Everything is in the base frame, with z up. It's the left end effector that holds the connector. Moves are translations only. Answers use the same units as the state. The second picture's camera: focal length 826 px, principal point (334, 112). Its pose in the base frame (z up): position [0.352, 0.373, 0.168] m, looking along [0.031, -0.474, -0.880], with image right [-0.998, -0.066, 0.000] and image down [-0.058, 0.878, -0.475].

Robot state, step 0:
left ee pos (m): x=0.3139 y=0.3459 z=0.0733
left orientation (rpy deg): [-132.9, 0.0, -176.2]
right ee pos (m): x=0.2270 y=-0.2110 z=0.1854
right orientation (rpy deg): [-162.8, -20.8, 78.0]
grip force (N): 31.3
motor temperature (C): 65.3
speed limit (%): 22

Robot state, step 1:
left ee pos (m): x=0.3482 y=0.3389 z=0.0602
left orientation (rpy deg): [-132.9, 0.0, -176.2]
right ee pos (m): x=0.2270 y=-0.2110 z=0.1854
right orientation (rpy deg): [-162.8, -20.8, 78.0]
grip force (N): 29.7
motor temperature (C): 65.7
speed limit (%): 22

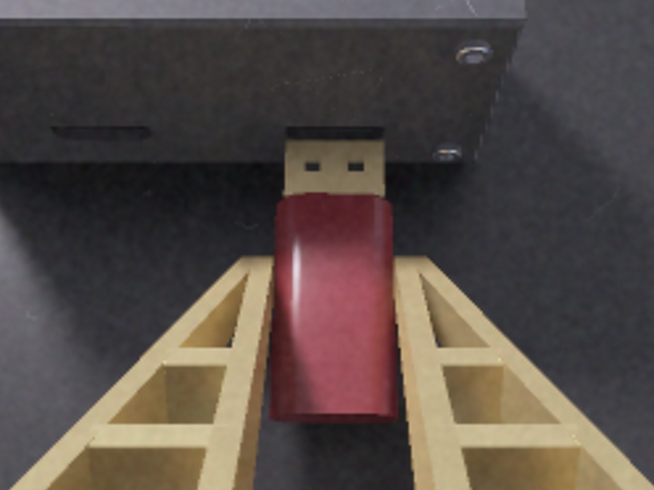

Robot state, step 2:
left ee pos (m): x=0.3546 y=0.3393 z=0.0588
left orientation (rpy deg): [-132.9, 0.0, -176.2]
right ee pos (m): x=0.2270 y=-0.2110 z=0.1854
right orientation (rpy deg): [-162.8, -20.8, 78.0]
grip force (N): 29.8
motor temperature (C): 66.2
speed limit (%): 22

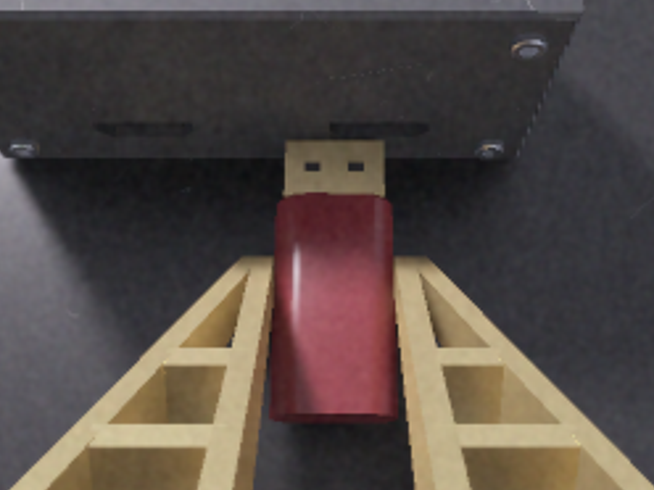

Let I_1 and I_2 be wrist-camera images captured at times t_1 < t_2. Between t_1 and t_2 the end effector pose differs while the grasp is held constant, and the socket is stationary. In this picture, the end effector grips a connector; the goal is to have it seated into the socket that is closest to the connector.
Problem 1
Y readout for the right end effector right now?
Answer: -0.2110

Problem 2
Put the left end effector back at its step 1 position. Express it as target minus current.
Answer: x=-0.0064 y=-0.0004 z=0.0014
